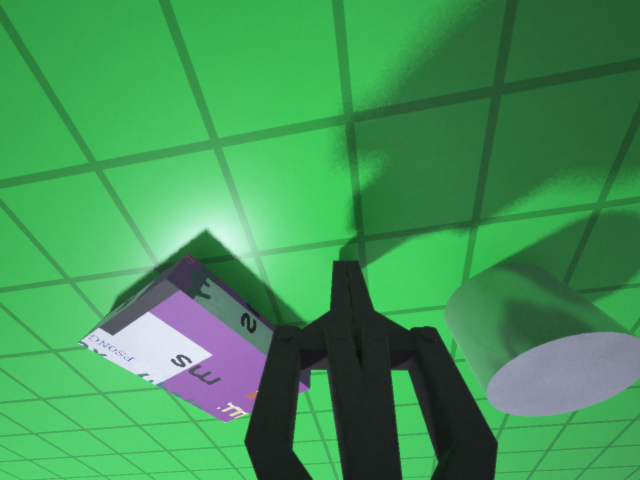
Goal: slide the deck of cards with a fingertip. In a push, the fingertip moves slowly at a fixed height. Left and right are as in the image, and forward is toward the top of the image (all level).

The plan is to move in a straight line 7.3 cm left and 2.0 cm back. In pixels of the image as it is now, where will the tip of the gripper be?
(189, 304)

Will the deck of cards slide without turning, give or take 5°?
No.

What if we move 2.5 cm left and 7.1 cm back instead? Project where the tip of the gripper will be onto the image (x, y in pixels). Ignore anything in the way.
(295, 369)
